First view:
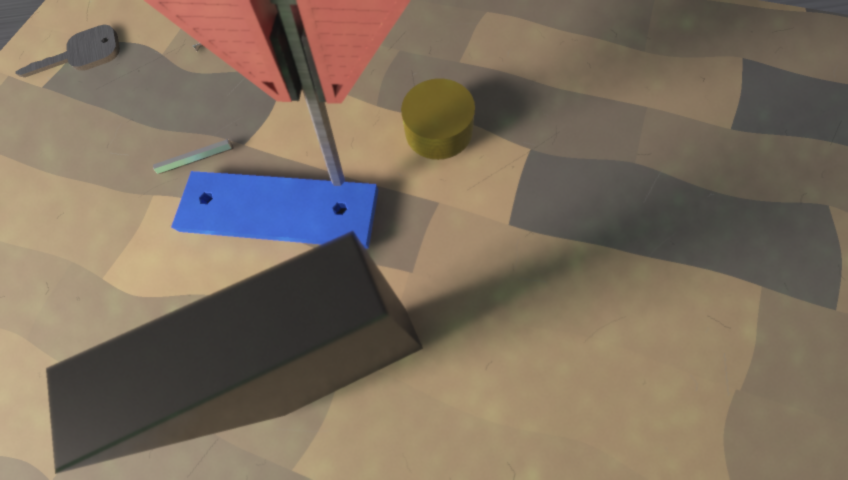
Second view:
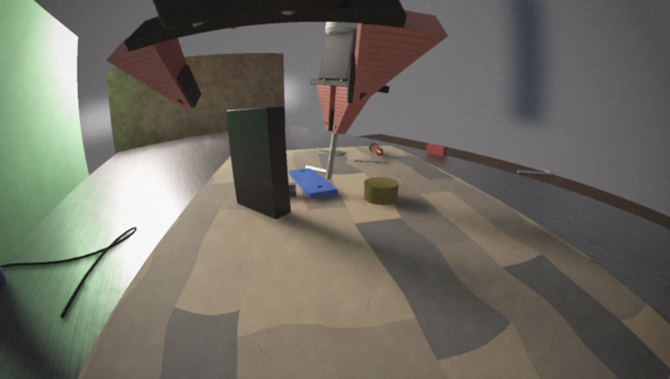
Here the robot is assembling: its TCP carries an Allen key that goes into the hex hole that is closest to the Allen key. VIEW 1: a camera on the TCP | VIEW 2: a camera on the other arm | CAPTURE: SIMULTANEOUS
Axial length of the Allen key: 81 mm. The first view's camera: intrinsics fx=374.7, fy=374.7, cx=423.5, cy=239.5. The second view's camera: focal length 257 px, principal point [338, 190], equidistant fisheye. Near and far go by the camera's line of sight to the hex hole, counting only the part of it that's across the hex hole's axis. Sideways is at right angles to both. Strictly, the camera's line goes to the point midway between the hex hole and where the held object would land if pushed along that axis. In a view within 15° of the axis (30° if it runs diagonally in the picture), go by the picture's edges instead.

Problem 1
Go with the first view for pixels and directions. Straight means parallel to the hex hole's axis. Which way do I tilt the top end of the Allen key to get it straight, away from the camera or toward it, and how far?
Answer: Toward the camera, 3 degrees
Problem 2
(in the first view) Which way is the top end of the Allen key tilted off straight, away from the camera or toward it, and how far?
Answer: Away from the camera, 3 degrees
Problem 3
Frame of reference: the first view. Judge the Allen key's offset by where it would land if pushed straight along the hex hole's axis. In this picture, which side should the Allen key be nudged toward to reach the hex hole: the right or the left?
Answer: It should be nudged toward the left.
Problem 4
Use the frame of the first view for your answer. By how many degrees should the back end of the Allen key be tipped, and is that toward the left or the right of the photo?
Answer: 9°, toward the left.
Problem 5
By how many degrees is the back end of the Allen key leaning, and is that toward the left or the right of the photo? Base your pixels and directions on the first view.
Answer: 9°, toward the right.
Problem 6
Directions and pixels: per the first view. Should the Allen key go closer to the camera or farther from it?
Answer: Closer
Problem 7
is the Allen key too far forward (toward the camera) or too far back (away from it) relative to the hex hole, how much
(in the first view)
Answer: too far back, 7.8 mm
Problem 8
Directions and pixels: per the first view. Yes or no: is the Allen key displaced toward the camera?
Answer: No
